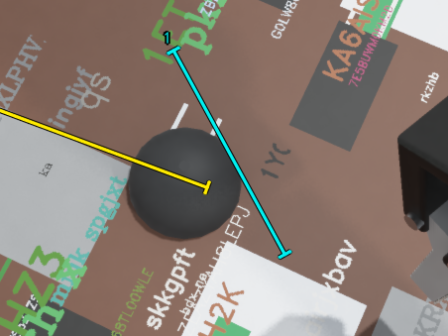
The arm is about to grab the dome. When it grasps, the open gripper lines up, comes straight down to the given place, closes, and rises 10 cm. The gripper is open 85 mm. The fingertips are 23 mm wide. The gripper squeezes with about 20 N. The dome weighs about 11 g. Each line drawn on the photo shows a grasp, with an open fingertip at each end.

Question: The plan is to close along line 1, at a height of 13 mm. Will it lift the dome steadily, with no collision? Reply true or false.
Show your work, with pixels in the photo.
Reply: Open fingertips: [173, 50] and [284, 254]
Way in: clear.
The fingers overlap it by 6 mm from their tips.
They meet a corner or a slope.
That's too steep for friction to hold.
Answer: false
